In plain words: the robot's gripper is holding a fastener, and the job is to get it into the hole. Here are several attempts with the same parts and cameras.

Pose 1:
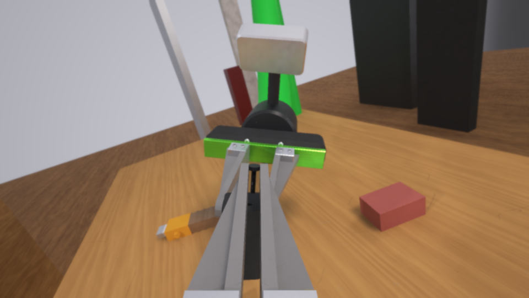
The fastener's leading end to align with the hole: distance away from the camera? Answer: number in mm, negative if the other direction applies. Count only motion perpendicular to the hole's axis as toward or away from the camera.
-1.3
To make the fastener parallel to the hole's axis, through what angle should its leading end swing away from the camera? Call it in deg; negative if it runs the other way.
1.3
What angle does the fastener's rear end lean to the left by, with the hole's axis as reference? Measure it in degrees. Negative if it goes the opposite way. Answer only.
-1.9
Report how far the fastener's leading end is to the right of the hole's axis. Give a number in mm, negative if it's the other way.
1.9
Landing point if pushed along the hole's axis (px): (252, 203)
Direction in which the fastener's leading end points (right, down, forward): [-0.07, 0.96, 0.26]

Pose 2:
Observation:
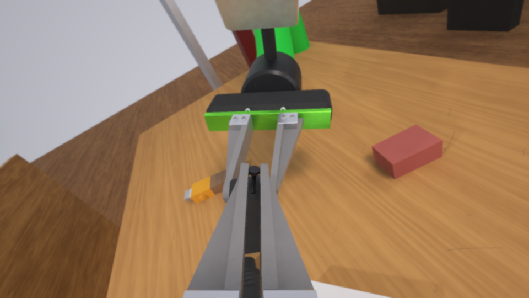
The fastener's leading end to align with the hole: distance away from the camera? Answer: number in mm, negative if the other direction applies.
0.0
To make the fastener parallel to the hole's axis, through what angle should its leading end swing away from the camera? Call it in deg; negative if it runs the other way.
-2.1
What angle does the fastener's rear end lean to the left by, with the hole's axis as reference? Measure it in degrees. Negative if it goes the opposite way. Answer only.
-9.5
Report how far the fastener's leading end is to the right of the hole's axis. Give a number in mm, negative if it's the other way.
0.0
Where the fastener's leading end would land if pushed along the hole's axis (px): (253, 191)
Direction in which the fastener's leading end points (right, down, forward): [-0.05, 0.85, 0.53]

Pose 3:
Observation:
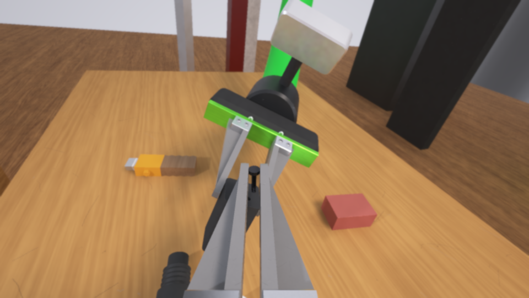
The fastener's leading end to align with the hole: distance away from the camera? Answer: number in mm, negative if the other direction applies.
3.0
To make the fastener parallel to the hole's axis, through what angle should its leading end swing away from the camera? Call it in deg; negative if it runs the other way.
-9.3
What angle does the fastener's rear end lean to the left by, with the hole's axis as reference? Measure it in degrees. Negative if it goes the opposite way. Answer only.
19.3
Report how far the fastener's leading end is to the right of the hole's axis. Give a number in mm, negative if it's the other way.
1.0
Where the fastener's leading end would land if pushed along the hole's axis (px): (248, 201)
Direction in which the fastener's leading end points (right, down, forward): [-0.05, 0.85, 0.53]

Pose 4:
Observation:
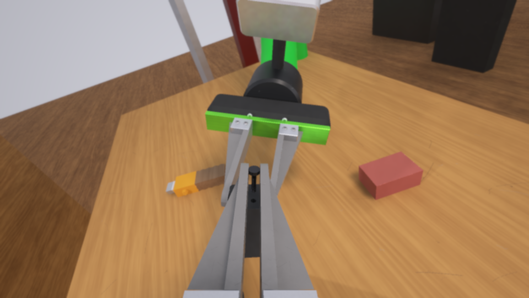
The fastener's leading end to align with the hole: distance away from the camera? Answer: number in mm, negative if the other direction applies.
0.0
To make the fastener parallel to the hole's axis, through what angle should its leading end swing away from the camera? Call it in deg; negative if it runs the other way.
0.0
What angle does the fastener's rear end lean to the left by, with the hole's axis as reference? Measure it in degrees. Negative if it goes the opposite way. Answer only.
0.0
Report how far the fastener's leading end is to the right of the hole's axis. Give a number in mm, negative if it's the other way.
0.0
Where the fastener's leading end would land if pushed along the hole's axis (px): (253, 200)
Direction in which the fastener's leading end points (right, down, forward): [-0.05, 0.85, 0.53]

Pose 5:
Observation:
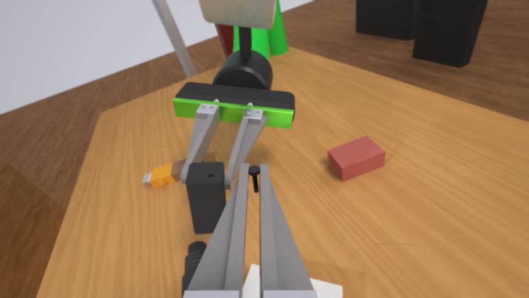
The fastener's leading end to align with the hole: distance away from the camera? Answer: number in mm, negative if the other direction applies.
18.4
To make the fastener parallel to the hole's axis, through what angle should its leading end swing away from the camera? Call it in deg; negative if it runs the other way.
1.0
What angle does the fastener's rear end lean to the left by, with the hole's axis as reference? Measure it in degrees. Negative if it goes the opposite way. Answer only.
6.3
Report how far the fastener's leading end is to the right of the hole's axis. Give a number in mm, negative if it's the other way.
29.0
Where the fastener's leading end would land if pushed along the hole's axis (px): (256, 191)
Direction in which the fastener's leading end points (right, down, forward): [0.07, 0.85, 0.53]

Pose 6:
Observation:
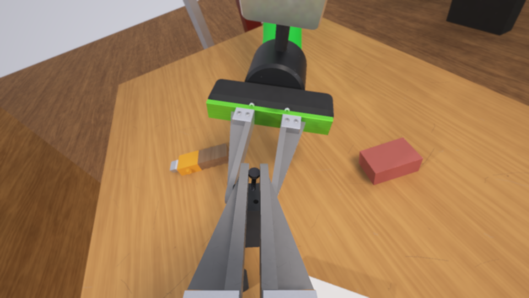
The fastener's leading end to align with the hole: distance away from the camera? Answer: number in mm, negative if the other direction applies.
-0.9
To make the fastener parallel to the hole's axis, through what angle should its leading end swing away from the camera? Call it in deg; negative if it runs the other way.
-4.9
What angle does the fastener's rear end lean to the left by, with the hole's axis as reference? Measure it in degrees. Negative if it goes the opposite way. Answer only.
-1.3
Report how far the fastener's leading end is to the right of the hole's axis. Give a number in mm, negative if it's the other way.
-2.0
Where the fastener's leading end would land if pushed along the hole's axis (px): (253, 200)
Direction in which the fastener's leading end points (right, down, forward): [-0.07, 0.69, 0.72]

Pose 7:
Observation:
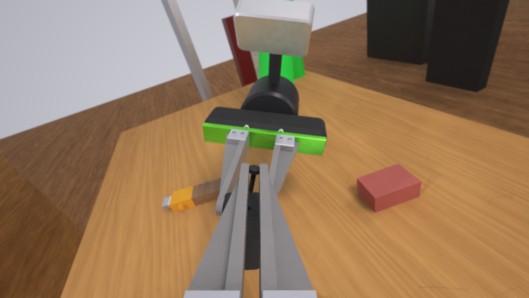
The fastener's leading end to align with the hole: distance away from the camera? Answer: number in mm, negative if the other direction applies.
-2.4
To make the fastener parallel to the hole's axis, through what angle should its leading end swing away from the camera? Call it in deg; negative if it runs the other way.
0.0
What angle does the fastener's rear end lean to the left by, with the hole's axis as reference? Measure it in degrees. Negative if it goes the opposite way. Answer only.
-7.6
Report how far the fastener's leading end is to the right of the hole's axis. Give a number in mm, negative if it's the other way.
1.0
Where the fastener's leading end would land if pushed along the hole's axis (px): (250, 205)
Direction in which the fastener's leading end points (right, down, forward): [-0.18, 0.88, 0.45]

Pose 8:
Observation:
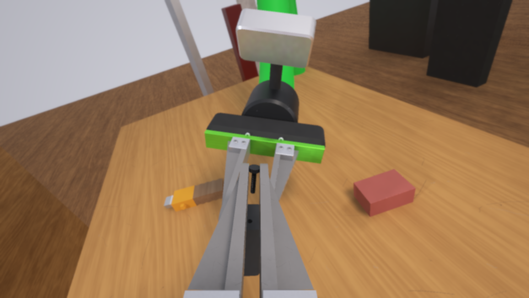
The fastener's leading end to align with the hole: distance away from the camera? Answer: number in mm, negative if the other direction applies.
0.3
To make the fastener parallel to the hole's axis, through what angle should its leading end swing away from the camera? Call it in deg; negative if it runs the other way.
7.0
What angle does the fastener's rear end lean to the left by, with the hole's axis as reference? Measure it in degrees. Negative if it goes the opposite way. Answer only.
-1.9
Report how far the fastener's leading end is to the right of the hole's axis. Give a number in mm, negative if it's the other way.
1.3
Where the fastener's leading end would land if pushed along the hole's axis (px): (251, 221)
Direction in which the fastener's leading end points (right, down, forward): [-0.09, 0.92, 0.39]
